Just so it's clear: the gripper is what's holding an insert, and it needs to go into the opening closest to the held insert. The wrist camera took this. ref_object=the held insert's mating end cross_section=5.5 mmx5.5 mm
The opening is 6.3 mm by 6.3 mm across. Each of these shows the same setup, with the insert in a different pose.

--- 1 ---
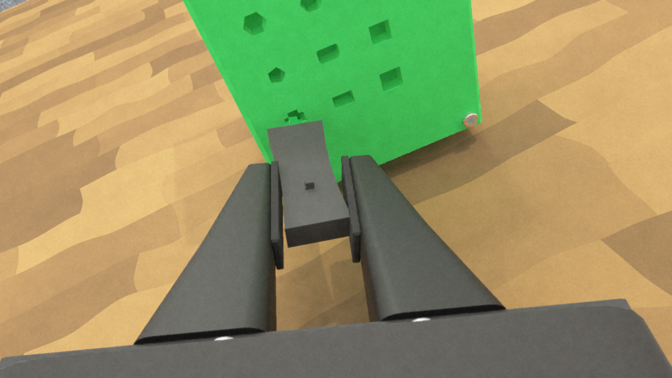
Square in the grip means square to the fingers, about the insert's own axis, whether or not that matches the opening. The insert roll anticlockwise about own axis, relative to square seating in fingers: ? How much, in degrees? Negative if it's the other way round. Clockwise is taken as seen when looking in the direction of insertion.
1
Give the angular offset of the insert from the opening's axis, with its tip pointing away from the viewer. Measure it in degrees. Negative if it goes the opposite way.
-5
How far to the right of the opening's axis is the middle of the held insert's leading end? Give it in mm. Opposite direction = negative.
-1.0
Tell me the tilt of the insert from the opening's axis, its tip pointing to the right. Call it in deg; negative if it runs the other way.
5
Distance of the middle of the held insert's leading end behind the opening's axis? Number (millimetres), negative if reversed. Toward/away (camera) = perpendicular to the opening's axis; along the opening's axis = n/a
-2.2
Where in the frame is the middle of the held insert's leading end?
(293, 123)
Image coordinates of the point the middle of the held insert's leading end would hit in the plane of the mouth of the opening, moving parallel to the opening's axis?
(290, 115)
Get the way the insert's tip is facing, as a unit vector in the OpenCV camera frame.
[-0.21, -0.71, 0.67]

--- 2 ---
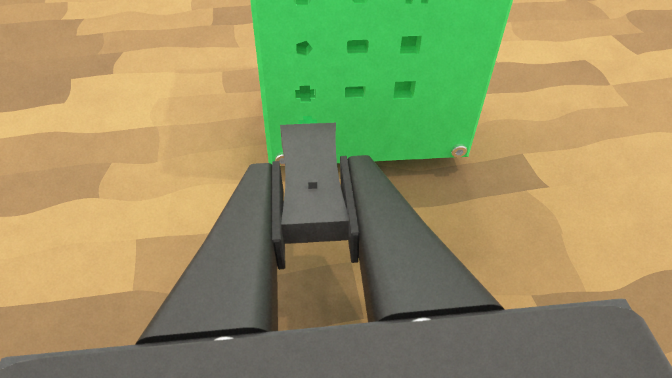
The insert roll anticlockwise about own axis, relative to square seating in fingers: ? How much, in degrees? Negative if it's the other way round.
-2
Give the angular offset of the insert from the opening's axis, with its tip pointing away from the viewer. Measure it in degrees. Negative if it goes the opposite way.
0
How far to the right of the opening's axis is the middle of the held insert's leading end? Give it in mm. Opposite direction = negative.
0.0
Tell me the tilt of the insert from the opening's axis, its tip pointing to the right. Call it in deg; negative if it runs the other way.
0
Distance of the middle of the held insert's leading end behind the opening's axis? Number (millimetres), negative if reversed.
0.0
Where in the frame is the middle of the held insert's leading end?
(307, 122)
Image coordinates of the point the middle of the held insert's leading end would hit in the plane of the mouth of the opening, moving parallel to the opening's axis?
(305, 94)
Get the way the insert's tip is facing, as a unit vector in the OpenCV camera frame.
[-0.09, -0.72, 0.69]
